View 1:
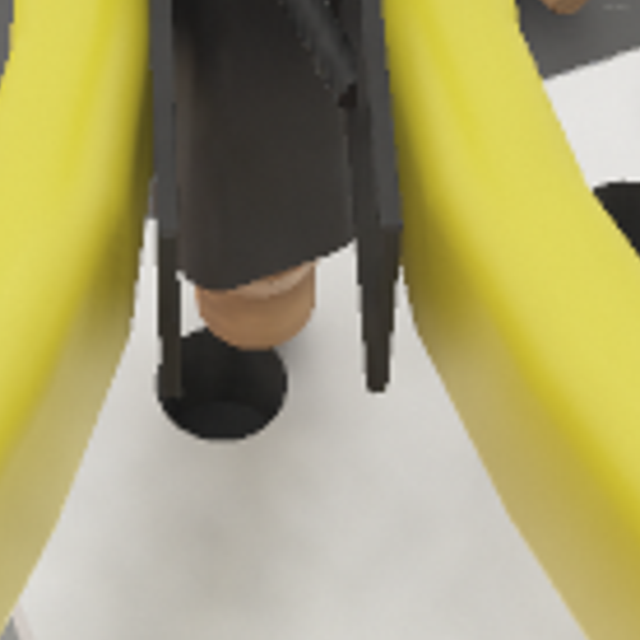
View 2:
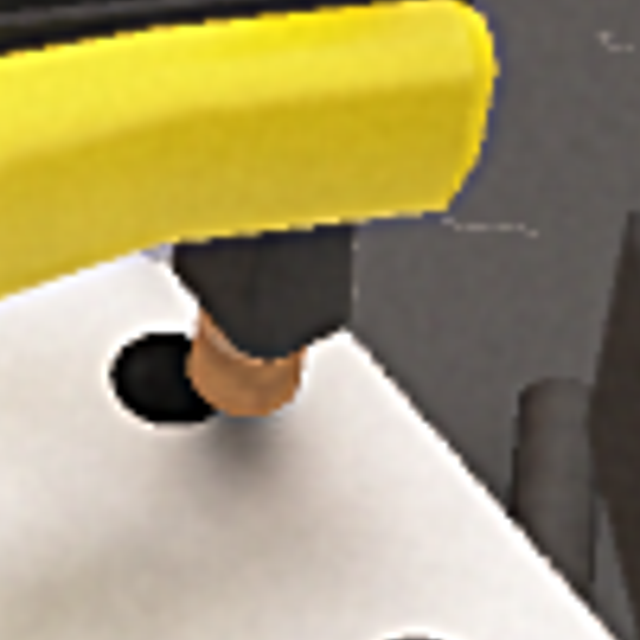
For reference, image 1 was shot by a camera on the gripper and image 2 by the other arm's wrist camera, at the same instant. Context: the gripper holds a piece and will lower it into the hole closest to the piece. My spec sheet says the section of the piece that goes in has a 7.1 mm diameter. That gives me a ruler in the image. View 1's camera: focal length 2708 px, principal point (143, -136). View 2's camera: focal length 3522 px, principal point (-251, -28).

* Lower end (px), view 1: (255, 299)
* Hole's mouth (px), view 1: (221, 382)
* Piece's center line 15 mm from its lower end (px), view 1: (255, 146)
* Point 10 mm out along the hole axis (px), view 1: (220, 288)
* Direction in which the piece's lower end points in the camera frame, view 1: [0.03, 0.67, 0.74]
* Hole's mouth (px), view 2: (170, 378)
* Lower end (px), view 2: (244, 375)
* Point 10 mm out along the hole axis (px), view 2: (183, 278)
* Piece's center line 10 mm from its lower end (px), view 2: (262, 272)
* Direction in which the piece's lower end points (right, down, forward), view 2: [-0.01, 0.71, 0.70]
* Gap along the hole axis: 0.23 cm
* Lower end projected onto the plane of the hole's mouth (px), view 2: (240, 397)
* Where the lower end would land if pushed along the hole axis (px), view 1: (255, 321)
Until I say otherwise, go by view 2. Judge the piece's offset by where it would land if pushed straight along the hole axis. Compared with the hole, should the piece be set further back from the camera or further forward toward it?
Further back
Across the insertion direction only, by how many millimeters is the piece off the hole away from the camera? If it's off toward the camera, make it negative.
-0.6 mm
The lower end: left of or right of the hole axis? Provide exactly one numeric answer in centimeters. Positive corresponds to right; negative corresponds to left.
+0.46
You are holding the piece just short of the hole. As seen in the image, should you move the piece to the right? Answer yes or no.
No
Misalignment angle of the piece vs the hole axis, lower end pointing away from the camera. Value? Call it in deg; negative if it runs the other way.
-0.7
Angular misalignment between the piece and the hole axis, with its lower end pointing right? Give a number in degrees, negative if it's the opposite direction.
-0.8
